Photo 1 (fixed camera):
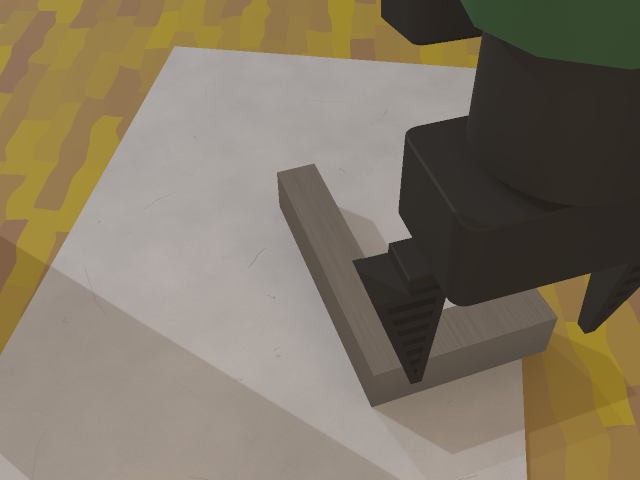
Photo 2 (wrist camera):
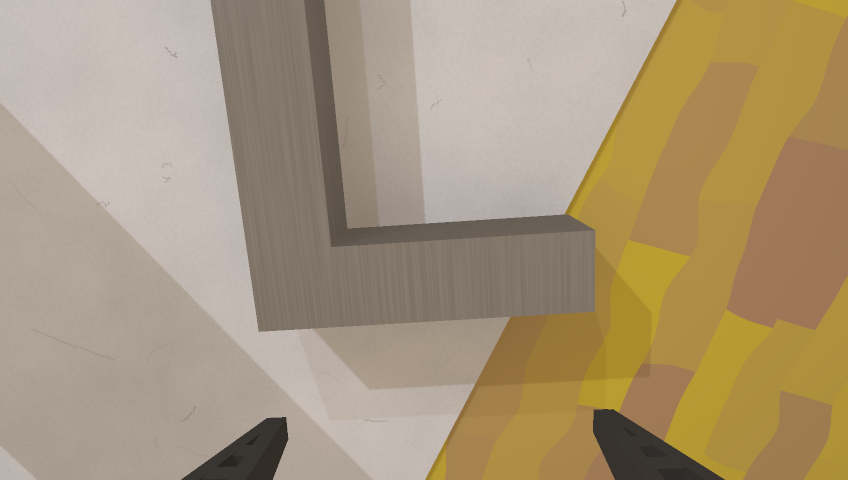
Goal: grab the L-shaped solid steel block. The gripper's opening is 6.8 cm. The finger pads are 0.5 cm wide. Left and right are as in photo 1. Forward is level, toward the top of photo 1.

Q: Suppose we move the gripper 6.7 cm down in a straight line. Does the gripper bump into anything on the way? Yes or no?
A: Yes
